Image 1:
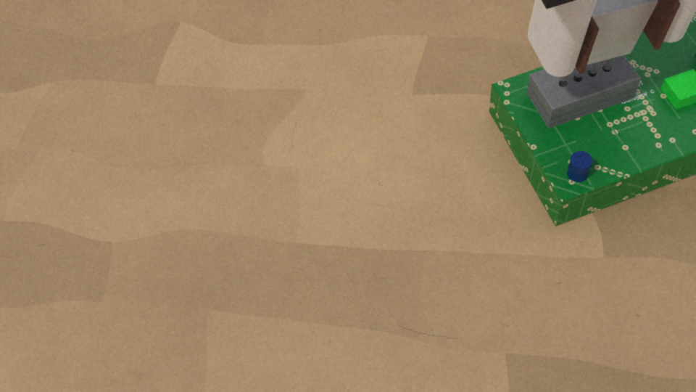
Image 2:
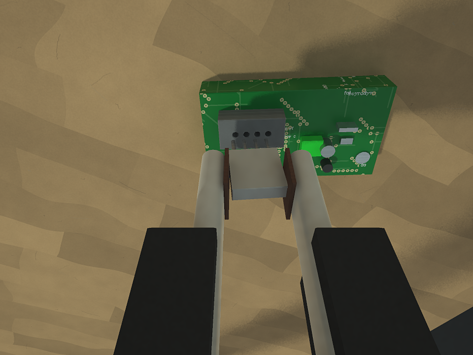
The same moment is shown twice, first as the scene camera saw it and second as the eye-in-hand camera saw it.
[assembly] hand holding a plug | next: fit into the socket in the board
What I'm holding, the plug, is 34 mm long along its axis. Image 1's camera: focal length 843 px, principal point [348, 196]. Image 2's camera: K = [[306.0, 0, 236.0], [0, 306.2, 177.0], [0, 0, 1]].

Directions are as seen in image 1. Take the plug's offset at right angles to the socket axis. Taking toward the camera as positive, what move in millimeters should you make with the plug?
-1.8 mm
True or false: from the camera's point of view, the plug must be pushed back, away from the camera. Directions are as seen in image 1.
True
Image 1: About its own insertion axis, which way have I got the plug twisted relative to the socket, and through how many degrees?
Clockwise, through 2.1 degrees.
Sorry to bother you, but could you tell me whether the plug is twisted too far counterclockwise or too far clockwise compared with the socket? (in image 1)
Clockwise
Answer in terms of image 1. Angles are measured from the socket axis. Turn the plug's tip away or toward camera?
toward
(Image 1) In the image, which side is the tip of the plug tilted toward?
Left
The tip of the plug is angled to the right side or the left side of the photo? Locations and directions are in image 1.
It is angled to the left side.
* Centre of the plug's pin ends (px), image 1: [585, 73]
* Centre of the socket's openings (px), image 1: [585, 75]
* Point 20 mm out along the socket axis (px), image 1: [595, 32]
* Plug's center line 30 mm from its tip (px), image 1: [615, 10]
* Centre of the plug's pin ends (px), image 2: [249, 140]
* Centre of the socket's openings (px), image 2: [251, 134]
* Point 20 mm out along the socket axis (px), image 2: [253, 158]
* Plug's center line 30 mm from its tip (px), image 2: [258, 186]
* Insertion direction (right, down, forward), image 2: [0.00, -0.61, 0.80]
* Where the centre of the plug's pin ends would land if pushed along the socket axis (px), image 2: [249, 137]
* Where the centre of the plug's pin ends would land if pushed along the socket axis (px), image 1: [583, 79]
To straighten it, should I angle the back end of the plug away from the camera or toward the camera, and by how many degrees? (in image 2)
Toward the camera, 6.0 degrees
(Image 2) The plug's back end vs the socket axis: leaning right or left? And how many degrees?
Right, 4.5°
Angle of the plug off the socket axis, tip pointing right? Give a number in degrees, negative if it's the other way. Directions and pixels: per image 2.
-4.5
